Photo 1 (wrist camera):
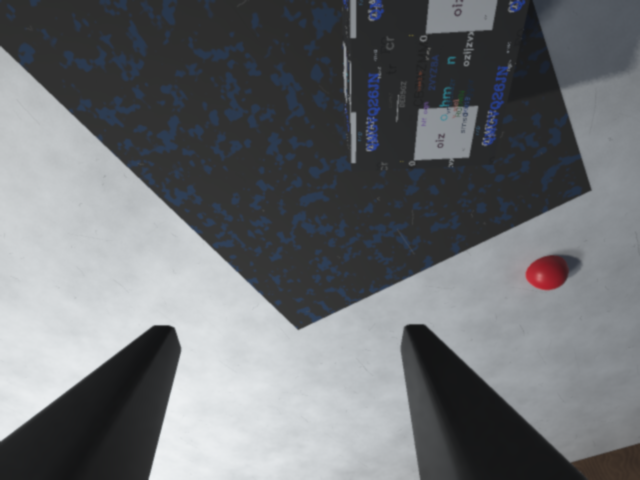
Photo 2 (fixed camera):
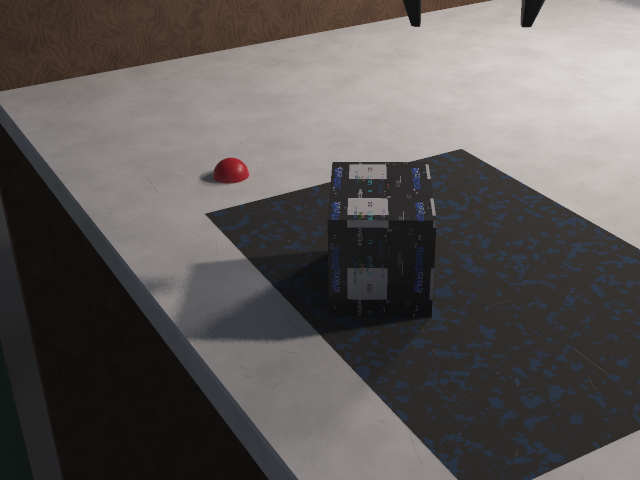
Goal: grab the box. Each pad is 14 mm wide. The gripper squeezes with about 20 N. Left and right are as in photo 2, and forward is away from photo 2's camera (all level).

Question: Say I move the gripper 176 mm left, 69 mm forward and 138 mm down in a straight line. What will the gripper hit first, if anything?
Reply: Nothing
